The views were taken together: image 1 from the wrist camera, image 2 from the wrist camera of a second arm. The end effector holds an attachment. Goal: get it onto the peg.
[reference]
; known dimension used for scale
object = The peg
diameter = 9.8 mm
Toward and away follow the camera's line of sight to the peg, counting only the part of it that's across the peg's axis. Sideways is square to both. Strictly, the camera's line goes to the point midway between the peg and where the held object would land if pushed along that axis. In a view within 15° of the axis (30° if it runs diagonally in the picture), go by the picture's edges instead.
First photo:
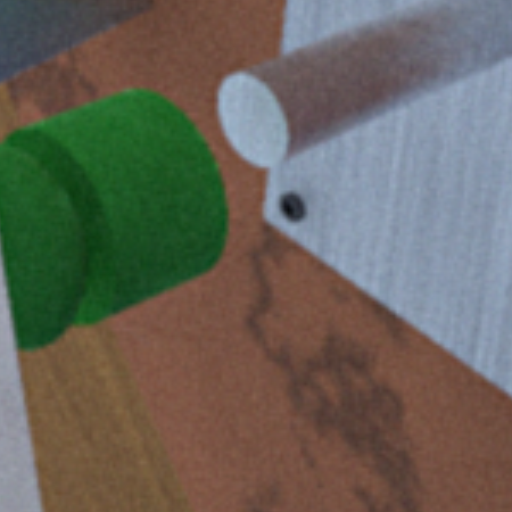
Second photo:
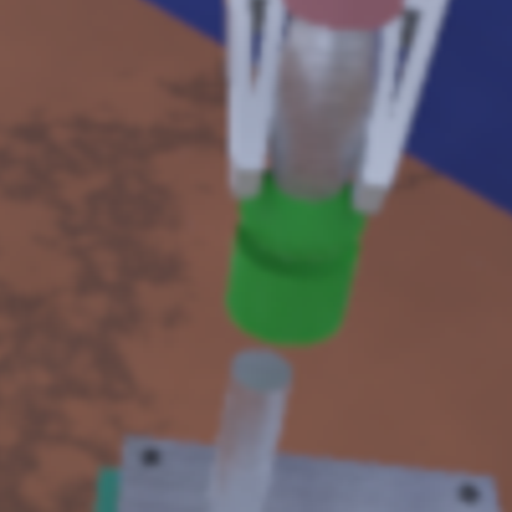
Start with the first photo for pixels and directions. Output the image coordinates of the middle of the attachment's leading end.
x=163, y=181
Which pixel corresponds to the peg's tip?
x=252, y=120
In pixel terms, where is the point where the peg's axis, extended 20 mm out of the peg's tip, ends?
x=103, y=183
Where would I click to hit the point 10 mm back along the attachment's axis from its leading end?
x=84, y=213
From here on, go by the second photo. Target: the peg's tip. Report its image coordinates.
x=261, y=370
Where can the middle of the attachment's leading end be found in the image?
x=284, y=307
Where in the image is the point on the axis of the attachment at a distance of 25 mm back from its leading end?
x=308, y=180
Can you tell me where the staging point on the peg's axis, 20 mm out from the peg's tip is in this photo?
x=280, y=278
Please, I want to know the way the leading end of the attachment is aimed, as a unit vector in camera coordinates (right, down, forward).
[0.01, 0.74, 0.67]
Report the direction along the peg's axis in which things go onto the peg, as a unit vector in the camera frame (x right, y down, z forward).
[-0.01, 0.74, 0.67]
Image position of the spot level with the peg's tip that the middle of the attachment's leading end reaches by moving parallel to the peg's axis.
x=271, y=366
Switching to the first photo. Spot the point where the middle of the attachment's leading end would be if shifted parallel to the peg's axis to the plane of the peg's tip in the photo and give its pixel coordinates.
x=258, y=139
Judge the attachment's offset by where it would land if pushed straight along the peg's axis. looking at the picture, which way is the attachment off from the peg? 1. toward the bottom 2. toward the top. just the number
1
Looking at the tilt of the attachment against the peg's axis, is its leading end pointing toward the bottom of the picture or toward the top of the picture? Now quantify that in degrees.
1° down
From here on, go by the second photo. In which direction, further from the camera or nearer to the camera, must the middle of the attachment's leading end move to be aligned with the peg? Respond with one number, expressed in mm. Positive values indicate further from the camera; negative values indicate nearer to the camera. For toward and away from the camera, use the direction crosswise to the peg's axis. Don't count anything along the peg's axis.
-1.4
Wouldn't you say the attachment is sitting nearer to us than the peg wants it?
No
